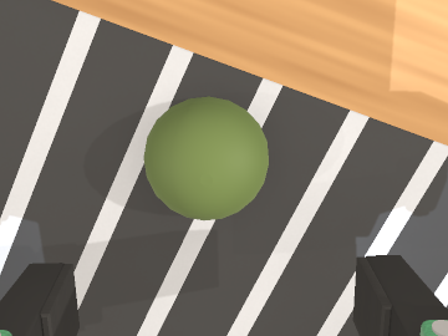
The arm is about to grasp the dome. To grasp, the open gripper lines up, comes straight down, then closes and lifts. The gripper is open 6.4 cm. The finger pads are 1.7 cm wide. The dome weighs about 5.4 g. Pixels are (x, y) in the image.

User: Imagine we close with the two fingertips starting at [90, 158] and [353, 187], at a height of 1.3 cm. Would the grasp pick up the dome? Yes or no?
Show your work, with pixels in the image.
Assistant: Way in: clear.
The fingers overlap it by 0.4 cm from their tips.
They meet a corner or a slope.
That's too steep for friction to hold.
Answer: No
